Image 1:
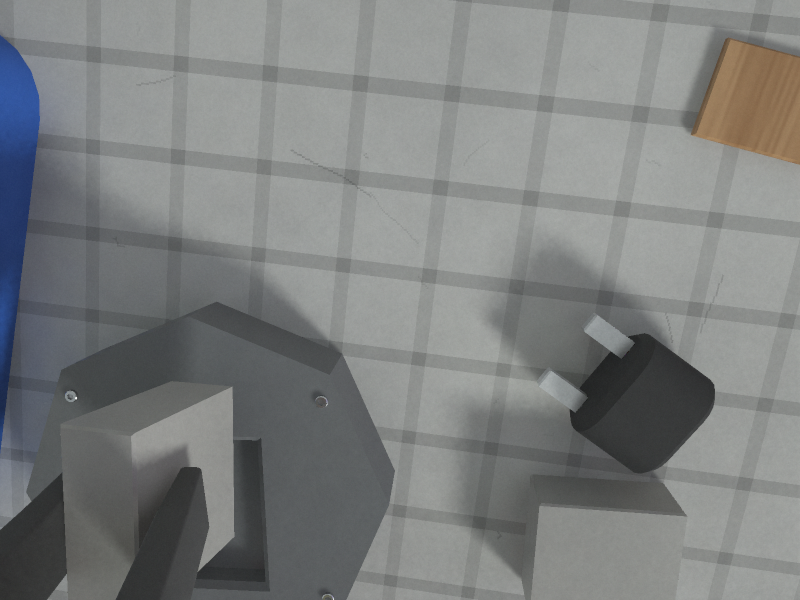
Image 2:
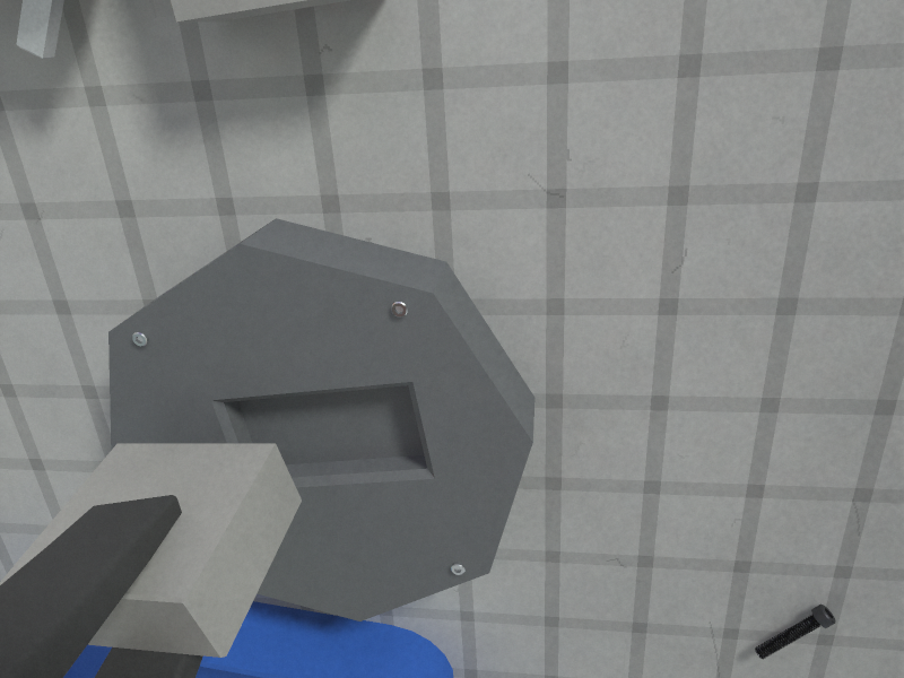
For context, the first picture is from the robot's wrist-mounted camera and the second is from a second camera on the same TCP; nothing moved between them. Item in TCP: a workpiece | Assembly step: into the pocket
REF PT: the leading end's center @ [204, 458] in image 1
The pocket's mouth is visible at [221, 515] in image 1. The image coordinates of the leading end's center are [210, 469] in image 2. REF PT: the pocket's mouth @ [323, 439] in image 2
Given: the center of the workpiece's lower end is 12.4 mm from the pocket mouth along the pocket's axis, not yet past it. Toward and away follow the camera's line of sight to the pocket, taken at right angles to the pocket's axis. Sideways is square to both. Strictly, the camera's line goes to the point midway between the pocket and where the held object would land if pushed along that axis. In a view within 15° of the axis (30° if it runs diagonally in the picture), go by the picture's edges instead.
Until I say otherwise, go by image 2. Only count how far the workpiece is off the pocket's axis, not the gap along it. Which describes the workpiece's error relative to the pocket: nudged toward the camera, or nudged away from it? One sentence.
It's nudged away from the camera.

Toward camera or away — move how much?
17.0 mm toward the camera.
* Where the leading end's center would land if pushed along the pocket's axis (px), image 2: [231, 442]
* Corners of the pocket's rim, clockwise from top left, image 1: [176, 440], [255, 443], [263, 586], [189, 582]
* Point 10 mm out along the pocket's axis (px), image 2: [311, 462]
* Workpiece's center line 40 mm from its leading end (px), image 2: [116, 612]
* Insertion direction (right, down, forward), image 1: [0.08, -0.20, 0.98]
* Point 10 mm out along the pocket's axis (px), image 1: [209, 533]
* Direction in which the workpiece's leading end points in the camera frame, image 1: [0.24, -0.10, 0.97]

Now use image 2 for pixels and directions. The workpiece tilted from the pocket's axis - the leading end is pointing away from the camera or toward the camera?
Toward

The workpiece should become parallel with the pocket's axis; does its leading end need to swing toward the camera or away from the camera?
Away
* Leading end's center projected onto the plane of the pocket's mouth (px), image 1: [220, 440]
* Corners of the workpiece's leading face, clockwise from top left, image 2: [122, 443], [275, 443], [299, 496], [153, 493]
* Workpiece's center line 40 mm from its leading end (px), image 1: [106, 521]

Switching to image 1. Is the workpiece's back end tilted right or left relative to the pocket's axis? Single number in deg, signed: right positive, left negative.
-11
